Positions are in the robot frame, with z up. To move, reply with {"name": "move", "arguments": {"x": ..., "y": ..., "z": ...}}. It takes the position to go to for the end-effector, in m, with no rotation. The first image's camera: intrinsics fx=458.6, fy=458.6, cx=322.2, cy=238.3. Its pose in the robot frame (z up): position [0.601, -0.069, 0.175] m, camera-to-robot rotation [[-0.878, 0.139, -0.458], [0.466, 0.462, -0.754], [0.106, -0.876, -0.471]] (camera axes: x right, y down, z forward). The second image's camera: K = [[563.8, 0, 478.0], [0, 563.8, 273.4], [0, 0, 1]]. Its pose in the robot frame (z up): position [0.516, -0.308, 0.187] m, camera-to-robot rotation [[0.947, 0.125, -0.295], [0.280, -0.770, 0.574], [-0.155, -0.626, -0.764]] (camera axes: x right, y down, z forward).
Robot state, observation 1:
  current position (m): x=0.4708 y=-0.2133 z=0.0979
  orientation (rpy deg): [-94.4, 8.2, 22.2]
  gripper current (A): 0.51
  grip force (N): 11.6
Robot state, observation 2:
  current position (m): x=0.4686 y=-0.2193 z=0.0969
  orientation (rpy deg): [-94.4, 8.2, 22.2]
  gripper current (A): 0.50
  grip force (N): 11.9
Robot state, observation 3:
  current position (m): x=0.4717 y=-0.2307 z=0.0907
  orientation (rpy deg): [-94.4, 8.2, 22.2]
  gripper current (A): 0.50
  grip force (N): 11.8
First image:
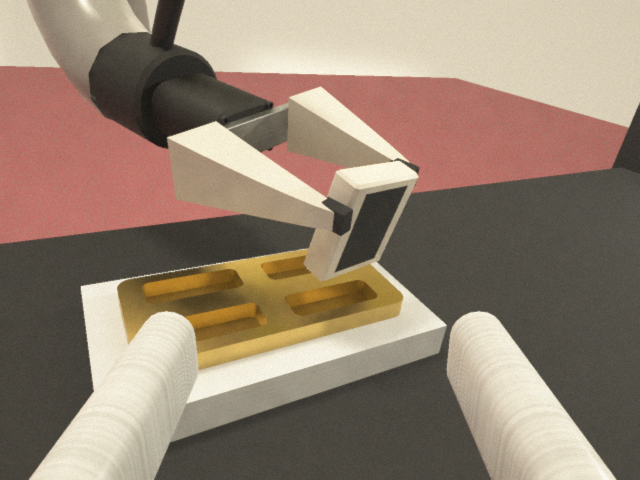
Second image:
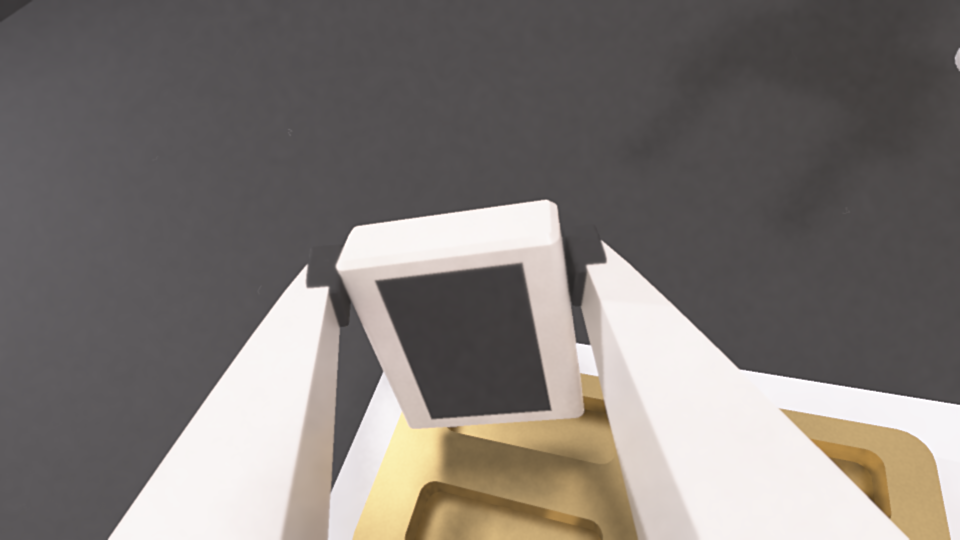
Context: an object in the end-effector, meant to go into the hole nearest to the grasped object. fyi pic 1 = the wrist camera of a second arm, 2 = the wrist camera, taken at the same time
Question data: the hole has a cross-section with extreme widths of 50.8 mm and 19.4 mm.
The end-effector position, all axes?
x=0.4717 y=-0.2307 z=0.0907
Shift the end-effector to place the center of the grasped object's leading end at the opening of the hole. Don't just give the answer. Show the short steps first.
Now at x=0.4717 y=-0.2307 z=0.0907
Move by x=0.0072 y=0.0055 z=-0.0167
x: 0.4717 + 0.0072 = 0.4789
y: -0.2307 + 0.0055 = -0.2252
z: 0.0907 - 0.0167 = 0.0740
Answer: {"name": "move", "arguments": {"x": 0.4789, "y": -0.2252, "z": 0.0740}}
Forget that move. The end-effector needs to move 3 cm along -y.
{"name": "move", "arguments": {"x": 0.4717, "y": -0.2607, "z": 0.0907}}
